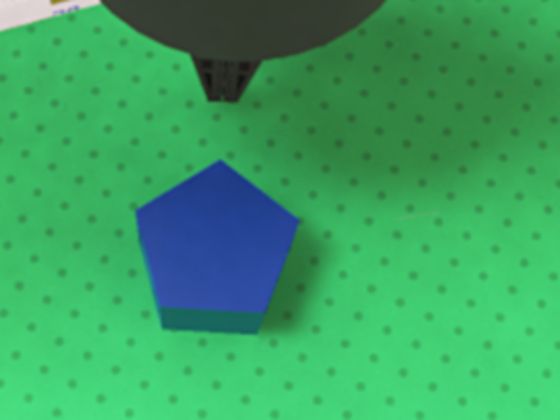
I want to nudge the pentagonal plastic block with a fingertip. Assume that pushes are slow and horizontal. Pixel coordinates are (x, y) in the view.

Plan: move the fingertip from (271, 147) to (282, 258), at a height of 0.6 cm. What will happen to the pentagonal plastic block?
It slides, and turns clockwise by about 30° (seen from above).
